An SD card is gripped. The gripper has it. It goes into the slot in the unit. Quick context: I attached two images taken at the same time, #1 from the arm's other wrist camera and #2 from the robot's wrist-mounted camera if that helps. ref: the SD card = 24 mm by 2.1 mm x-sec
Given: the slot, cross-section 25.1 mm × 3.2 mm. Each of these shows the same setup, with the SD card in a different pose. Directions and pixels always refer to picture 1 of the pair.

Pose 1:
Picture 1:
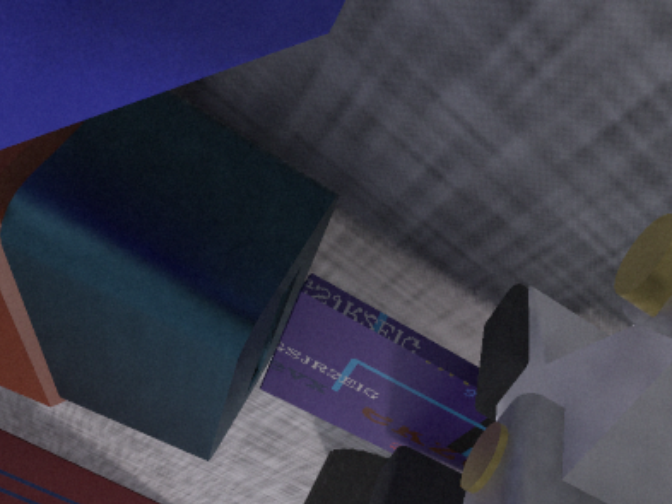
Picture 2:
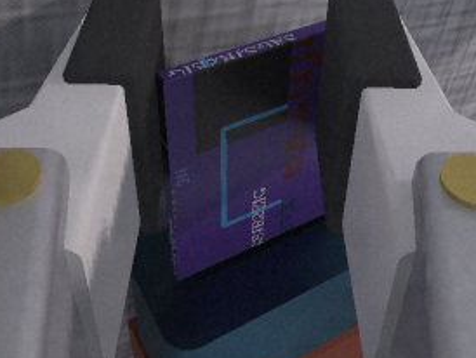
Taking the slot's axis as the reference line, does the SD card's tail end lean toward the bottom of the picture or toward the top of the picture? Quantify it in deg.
0 degrees

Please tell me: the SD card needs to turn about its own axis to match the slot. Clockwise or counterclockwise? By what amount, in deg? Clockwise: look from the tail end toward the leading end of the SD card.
0 degrees

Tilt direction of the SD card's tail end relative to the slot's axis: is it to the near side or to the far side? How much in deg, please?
0 degrees

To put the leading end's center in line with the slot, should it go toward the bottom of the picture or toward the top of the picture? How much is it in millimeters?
1 mm down

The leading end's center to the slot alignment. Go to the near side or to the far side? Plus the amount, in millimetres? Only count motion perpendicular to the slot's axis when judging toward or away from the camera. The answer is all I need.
2 mm to the far side

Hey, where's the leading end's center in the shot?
(280, 338)

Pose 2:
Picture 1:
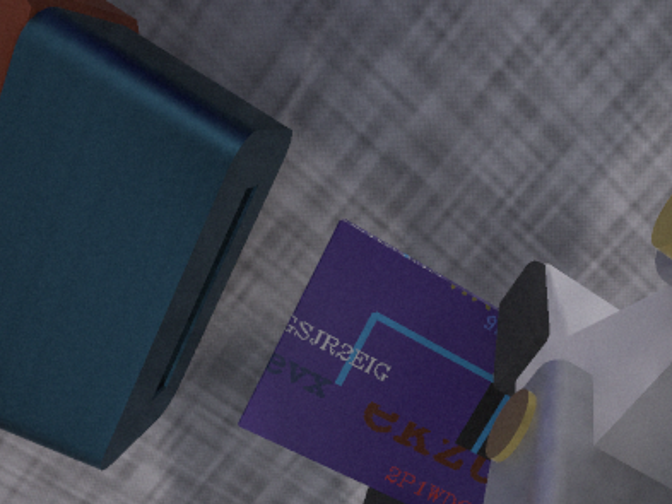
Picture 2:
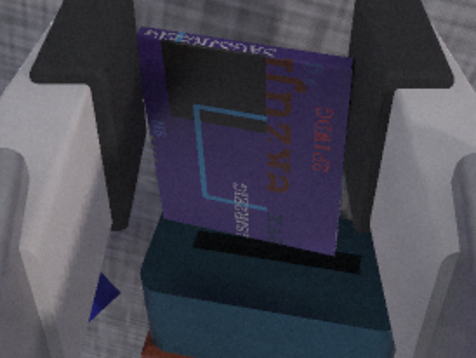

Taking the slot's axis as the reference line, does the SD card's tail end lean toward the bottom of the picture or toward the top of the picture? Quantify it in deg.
0 degrees

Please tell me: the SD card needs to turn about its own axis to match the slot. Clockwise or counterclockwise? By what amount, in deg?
5 degrees counterclockwise

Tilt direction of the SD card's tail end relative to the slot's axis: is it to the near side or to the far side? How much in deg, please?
2 degrees to the near side

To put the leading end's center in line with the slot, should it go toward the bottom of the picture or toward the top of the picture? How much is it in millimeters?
2 mm down

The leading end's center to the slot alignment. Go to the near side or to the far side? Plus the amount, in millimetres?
5 mm to the far side

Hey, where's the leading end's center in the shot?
(288, 324)

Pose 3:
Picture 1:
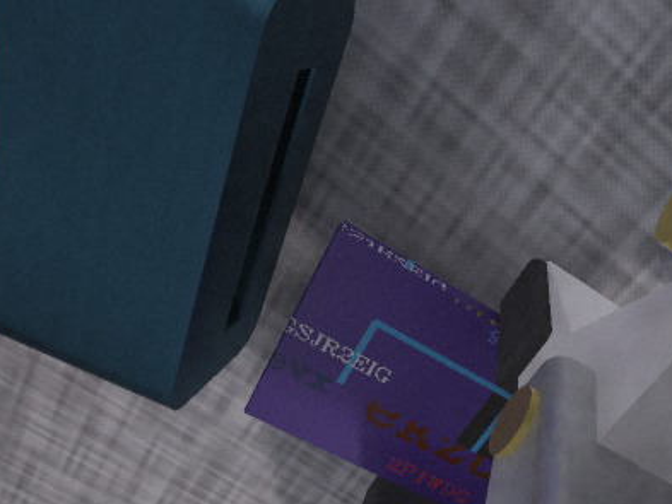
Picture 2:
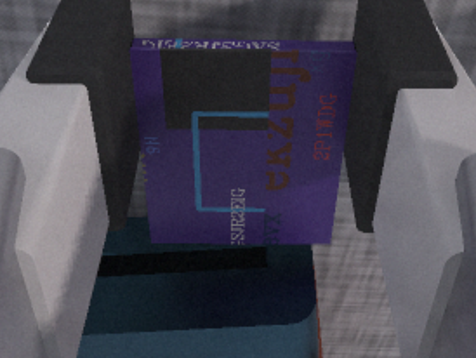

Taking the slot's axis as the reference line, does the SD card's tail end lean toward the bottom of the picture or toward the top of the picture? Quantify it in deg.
3 degrees down

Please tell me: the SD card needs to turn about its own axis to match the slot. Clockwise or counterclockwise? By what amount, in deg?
0 degrees

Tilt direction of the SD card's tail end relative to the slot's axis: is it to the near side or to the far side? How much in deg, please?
8 degrees to the far side

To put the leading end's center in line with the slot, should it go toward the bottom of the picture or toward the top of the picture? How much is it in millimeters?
8 mm up

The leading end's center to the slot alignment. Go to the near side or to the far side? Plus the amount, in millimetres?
4 mm to the near side

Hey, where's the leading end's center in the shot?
(288, 323)
